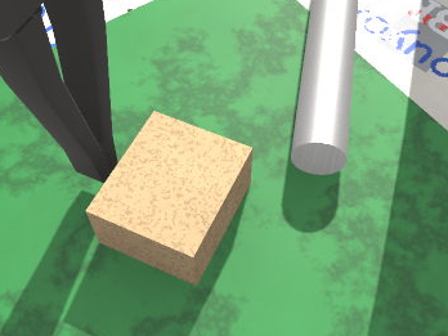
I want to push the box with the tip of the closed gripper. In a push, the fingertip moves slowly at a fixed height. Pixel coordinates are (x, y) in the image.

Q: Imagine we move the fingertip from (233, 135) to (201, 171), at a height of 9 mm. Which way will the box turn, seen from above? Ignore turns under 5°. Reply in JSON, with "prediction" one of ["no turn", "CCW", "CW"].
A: {"prediction": "no turn"}
